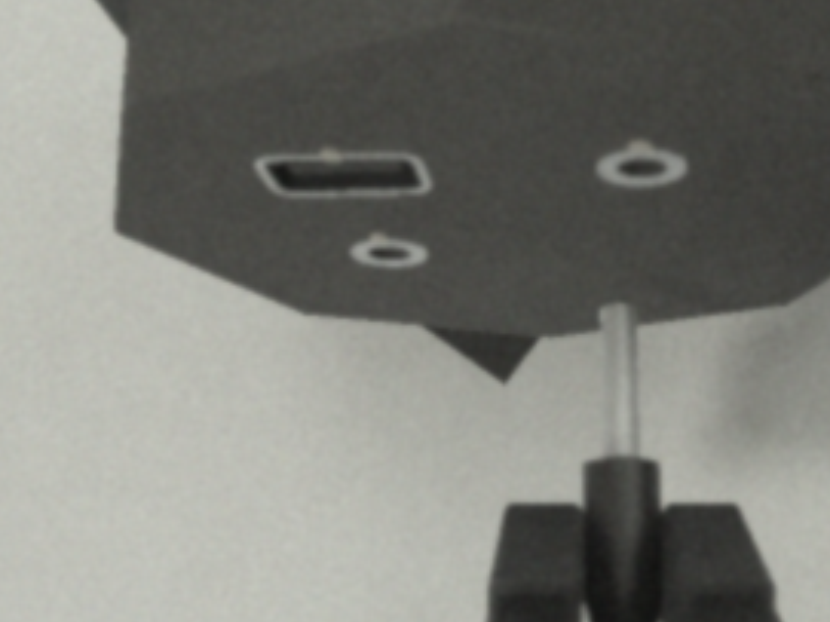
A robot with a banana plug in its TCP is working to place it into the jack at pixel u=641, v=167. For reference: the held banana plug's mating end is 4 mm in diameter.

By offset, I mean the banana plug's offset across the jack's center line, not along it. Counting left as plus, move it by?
-2 mm
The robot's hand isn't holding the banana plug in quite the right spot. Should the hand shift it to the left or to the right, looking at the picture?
It should shift it to the right.
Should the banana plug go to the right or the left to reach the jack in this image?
The right
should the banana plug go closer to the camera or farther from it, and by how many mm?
closer to the camera, 26 mm
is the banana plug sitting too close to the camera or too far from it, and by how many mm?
too far from the camera, 26 mm
